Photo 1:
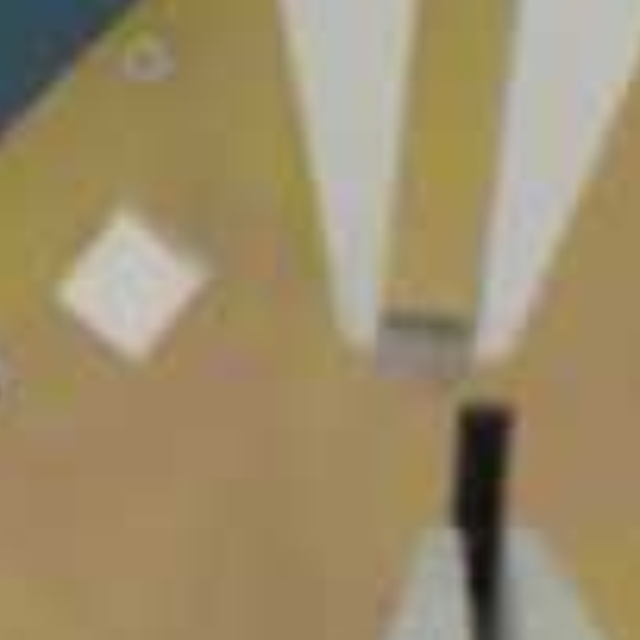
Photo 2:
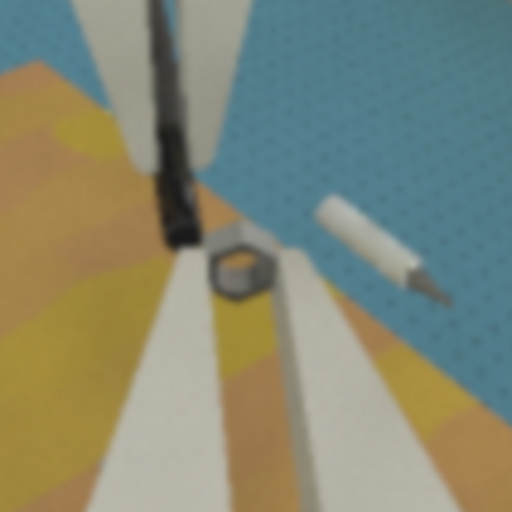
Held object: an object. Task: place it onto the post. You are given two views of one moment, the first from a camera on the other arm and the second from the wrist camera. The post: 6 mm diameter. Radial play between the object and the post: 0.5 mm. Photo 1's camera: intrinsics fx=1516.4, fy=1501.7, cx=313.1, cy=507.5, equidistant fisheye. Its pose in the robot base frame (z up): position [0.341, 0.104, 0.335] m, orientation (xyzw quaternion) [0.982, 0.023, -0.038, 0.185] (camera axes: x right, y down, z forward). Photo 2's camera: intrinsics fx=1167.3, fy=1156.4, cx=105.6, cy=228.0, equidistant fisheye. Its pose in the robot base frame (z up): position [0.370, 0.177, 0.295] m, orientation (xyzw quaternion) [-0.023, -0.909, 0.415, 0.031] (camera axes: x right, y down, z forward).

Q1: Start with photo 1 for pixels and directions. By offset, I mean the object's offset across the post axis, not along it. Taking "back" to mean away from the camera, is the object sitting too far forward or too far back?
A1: too far forward
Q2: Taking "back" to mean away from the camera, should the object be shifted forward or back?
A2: back
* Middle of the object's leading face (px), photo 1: (420, 373)
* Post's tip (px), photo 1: (485, 406)
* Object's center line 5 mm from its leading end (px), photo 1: (426, 325)
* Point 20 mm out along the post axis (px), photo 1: (498, 211)
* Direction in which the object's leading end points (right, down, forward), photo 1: [-0.10, 0.92, 0.38]
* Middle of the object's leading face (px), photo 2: (237, 248)
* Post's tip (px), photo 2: (184, 239)
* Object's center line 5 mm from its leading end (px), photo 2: (240, 273)
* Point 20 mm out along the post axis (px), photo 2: (202, 346)
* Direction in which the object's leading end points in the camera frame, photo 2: [0.00, -0.64, 0.77]
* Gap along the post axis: 3.5 mm
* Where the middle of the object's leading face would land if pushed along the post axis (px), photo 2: (233, 231)
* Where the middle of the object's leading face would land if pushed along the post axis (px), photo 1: (418, 406)
